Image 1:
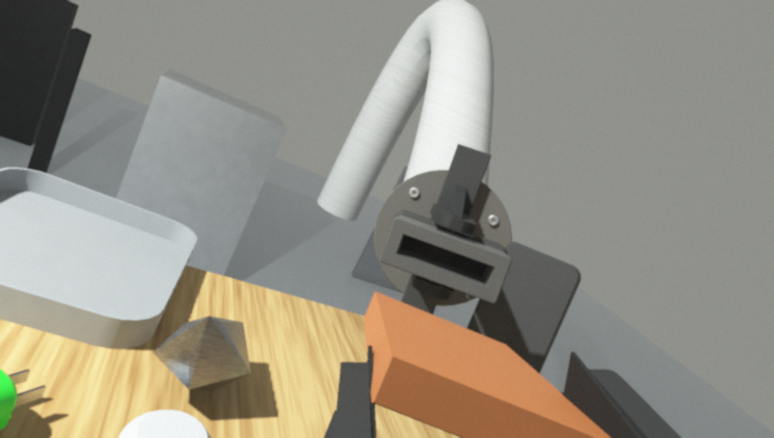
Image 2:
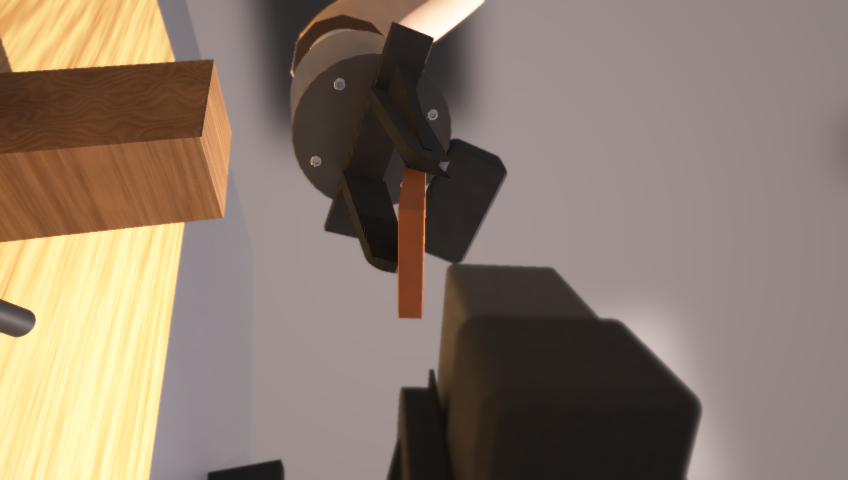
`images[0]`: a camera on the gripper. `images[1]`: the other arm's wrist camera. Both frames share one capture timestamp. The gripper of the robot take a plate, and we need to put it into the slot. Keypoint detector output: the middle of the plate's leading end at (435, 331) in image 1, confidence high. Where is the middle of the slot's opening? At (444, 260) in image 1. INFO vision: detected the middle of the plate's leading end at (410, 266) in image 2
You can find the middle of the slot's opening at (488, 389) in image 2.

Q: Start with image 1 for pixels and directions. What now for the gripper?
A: Swing the plate's back end 10° left, pivoting on its tip. Twist it 3° counterclockwise, as seen from its back end. Shift the plate 3.1 mm right and 8.3 mm up in the image. Then slide it straight in.
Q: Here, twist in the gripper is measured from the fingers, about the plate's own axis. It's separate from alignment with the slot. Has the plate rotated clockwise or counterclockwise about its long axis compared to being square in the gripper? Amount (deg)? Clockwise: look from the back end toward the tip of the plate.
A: 20° clockwise
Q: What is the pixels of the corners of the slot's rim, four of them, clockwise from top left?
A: (403, 233), (494, 266), (487, 287), (396, 253)
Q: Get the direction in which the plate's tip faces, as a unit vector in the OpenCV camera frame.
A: [-0.05, -0.01, 1.00]
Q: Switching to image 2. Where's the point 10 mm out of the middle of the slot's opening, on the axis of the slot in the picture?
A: (476, 357)
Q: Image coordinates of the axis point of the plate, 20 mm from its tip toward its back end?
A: (413, 235)
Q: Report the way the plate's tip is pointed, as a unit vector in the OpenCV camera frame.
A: [-0.03, 0.41, -0.91]
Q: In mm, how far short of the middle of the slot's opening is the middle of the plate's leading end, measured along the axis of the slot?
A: 57.2 mm
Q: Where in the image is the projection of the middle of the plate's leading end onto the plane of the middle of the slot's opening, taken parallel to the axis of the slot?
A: (431, 389)
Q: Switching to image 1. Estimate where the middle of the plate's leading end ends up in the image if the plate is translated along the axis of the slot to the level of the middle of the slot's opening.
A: (435, 284)
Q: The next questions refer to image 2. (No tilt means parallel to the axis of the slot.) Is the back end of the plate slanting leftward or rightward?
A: It slants rightward.
